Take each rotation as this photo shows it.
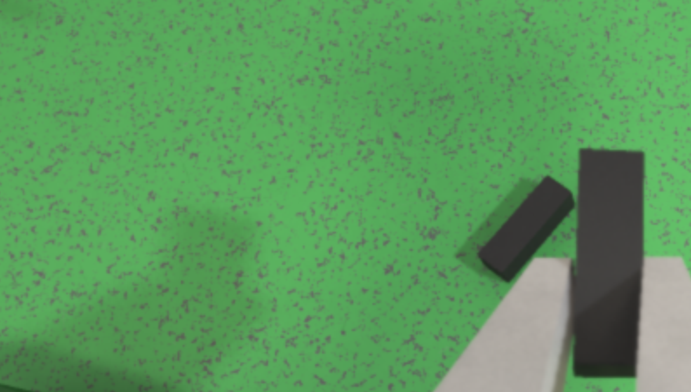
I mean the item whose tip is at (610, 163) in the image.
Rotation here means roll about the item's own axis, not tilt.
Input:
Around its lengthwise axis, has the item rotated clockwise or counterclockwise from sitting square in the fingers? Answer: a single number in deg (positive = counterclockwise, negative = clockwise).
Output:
-6.8
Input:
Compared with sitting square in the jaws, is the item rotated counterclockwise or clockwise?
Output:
clockwise
